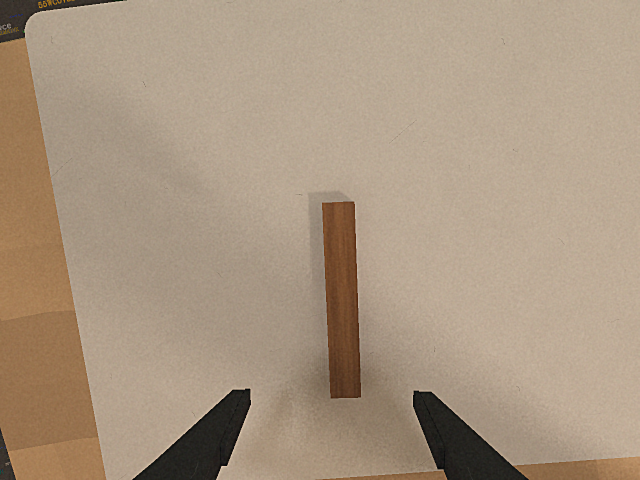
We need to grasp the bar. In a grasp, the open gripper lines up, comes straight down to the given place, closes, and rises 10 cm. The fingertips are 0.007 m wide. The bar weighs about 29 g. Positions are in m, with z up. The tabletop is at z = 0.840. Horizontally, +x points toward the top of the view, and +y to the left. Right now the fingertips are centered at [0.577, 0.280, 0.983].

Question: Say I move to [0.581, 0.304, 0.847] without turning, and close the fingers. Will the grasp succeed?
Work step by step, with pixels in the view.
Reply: Open fingertips: [259, 297] and [343, 297]
Their height above the table: 0.007 m
Way in: a finger hits the bar at [346, 295].
Answer: No
